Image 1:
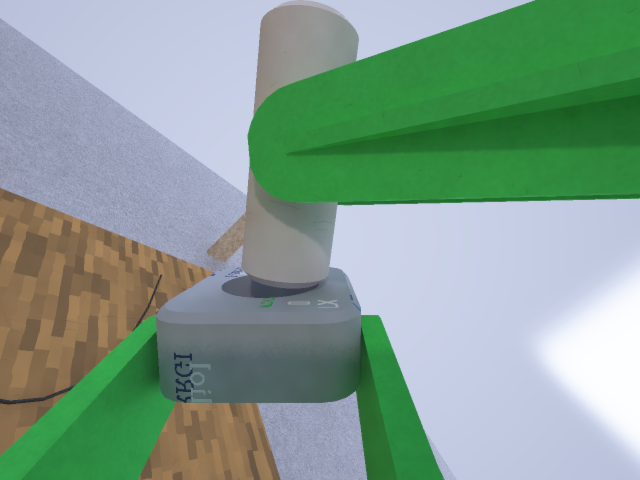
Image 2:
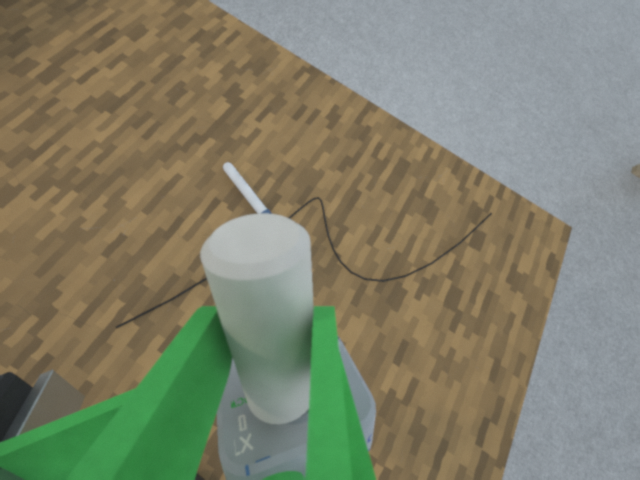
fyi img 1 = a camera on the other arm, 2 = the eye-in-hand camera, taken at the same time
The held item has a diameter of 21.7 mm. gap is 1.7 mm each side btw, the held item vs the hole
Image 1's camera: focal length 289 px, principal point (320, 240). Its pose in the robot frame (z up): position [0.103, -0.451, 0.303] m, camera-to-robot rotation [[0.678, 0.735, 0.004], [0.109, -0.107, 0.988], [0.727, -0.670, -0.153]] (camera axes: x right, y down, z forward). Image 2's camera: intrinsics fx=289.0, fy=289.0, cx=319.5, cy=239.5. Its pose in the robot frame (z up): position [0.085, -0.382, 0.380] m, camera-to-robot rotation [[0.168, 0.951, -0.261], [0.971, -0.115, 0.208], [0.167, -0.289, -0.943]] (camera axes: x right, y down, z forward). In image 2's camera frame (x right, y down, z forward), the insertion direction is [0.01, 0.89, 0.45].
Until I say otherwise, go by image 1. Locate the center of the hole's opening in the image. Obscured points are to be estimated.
(271, 283)

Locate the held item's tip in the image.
(285, 276)

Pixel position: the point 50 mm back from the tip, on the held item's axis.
(307, 63)

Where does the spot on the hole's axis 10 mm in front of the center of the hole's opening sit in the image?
(270, 245)

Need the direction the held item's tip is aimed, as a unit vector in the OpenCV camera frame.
[-0.12, 0.98, 0.16]

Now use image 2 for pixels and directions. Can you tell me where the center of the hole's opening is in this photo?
(289, 381)

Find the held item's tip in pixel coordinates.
(282, 389)

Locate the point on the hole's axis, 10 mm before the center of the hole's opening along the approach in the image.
(287, 359)

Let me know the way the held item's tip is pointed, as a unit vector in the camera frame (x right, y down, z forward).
[0.02, 0.82, 0.57]

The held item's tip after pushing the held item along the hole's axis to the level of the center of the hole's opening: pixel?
(283, 394)

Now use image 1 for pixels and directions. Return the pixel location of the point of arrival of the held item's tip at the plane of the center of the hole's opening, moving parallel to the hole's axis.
(285, 286)

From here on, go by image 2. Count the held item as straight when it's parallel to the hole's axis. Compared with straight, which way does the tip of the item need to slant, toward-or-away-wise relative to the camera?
Toward the camera

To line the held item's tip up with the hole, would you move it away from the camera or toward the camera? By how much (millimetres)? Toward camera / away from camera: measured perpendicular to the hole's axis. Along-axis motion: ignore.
away, 4 mm

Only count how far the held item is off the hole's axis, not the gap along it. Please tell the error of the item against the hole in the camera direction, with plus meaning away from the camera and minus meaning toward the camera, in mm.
-4 mm

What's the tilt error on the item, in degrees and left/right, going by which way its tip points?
2° right

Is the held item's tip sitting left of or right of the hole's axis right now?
left

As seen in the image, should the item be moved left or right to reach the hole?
Right
